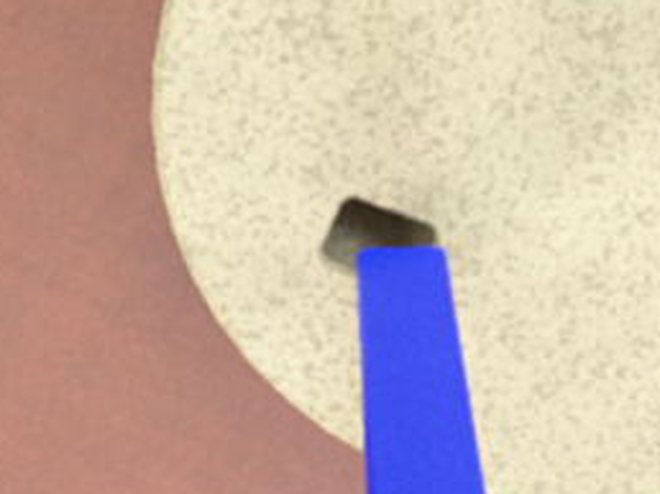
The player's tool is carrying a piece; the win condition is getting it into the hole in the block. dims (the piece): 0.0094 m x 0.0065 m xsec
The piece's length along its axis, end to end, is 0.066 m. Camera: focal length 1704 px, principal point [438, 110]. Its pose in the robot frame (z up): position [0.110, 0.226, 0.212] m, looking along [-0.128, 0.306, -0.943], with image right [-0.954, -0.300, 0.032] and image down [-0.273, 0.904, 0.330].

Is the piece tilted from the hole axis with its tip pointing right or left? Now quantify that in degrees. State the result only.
left, 2°
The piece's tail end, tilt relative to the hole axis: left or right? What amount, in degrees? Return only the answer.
right, 2°
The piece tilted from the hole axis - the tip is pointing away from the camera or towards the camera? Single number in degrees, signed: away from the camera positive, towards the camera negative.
-1
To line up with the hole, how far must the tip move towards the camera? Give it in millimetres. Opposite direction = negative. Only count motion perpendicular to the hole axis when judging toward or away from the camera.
2.3
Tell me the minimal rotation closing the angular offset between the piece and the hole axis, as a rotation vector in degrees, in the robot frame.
[0, 2, 0]
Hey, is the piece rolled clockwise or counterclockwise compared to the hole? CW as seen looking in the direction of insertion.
counterclockwise
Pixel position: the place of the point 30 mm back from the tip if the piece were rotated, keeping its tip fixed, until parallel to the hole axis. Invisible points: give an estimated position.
[405, 420]
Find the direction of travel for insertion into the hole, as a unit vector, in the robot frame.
[0.00, 0.00, -1.00]
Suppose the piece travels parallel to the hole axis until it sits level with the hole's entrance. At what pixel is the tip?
[401, 265]
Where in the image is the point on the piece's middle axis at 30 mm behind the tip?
[417, 423]
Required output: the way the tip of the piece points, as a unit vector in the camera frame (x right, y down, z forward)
[-0.07, -0.34, 0.94]
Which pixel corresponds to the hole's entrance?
[378, 245]
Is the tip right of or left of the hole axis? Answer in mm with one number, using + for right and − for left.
2.3
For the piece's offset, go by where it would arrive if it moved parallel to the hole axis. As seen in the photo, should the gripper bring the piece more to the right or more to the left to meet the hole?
It should bring it more to the left.
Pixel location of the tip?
[401, 274]
